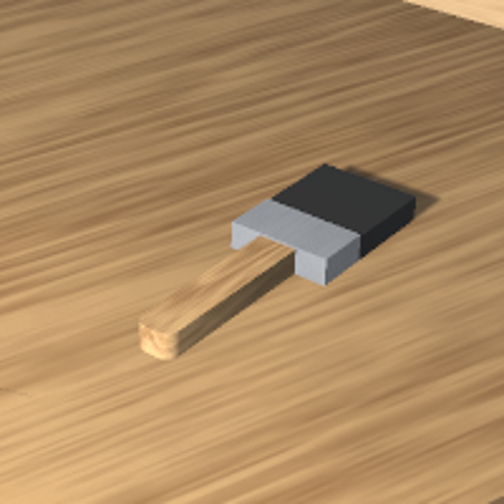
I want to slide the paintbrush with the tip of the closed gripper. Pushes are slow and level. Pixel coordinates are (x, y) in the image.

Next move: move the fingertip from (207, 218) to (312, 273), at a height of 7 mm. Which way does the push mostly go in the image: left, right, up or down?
right

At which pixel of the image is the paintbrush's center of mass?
(287, 246)

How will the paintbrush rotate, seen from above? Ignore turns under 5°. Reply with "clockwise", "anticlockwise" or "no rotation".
anticlockwise
